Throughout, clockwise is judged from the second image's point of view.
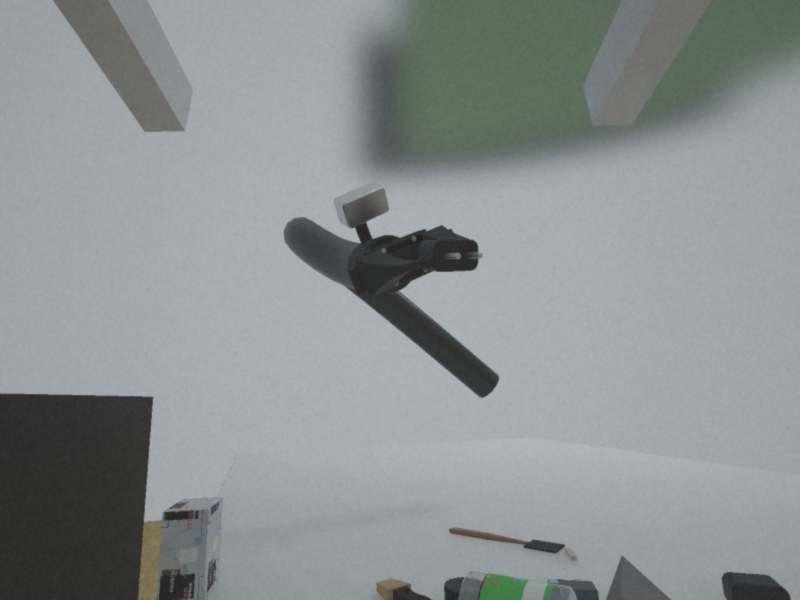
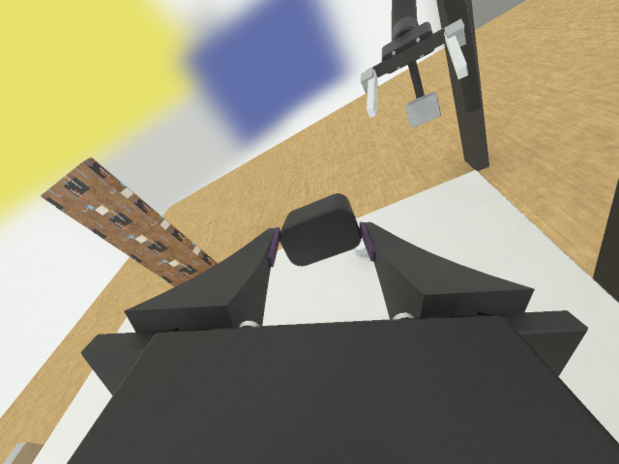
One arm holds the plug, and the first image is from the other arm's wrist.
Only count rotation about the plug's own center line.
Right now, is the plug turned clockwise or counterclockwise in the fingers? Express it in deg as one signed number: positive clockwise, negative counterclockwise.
-19
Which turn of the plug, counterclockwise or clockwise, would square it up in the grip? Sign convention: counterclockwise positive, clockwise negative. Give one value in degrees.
-19
